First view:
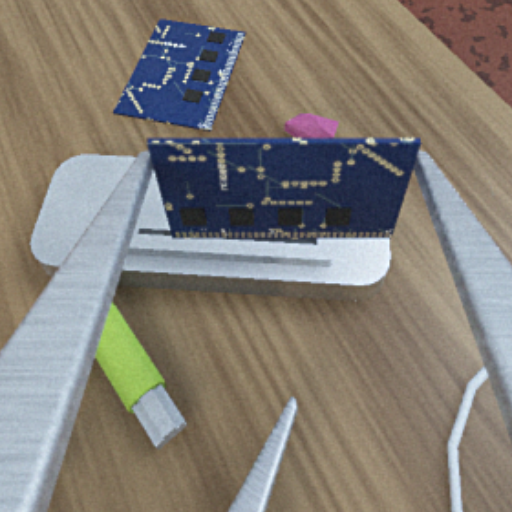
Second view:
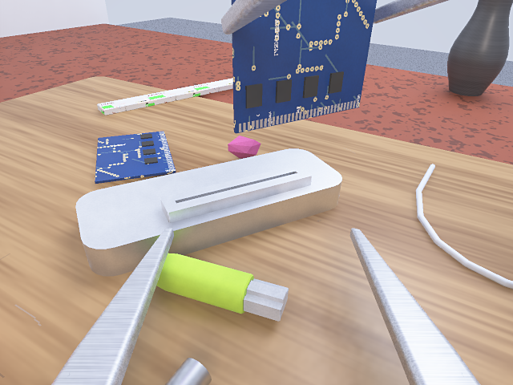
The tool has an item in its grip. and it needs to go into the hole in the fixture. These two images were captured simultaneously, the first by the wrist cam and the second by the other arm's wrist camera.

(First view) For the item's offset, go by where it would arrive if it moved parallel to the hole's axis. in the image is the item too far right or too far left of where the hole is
too far right
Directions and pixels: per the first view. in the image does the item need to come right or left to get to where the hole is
left
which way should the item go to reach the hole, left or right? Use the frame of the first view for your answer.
left
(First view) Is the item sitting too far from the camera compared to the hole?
No
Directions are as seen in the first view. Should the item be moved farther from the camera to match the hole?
Yes
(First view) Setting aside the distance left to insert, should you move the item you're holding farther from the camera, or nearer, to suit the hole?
Farther
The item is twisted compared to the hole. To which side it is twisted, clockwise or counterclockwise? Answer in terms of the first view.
Counterclockwise
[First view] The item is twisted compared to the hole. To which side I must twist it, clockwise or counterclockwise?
Clockwise
